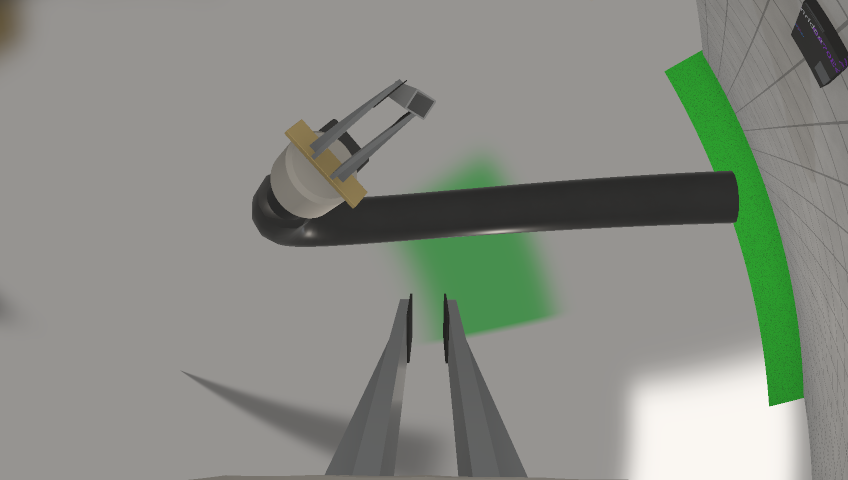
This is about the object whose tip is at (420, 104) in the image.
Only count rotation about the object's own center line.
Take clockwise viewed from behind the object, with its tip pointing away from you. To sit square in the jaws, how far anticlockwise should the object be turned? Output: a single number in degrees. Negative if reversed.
+19
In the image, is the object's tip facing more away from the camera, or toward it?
Toward
